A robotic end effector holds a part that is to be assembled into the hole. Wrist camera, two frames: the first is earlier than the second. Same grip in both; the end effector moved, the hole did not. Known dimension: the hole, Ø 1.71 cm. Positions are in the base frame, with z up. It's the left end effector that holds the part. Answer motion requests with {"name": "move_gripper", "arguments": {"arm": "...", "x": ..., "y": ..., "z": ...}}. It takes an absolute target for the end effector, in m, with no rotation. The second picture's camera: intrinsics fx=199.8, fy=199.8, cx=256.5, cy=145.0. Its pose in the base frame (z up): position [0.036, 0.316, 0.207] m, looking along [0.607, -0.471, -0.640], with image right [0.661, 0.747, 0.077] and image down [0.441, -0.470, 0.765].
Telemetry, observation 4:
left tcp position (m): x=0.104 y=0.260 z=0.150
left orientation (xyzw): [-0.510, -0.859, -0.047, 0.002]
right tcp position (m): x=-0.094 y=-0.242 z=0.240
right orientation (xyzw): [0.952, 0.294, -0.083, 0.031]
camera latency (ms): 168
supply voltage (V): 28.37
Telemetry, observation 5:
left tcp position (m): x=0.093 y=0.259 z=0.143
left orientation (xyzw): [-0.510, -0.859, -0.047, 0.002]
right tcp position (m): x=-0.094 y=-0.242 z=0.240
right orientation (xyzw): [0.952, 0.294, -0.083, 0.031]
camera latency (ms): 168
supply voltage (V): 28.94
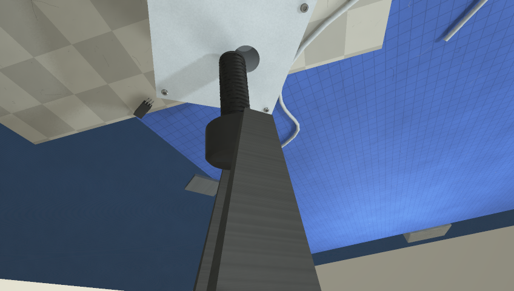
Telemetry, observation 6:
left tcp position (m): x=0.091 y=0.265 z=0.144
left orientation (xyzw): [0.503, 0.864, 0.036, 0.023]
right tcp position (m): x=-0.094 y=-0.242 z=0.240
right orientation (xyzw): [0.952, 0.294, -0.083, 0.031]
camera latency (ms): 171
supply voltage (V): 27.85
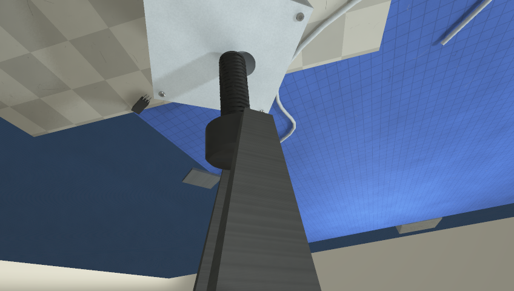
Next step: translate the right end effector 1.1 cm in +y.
{"name": "move_gripper", "arguments": {"arm": "right", "x": -0.094, "y": -0.231, "z": 0.240}}
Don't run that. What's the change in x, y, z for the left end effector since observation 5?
x=-0.002 y=0.006 z=0.001
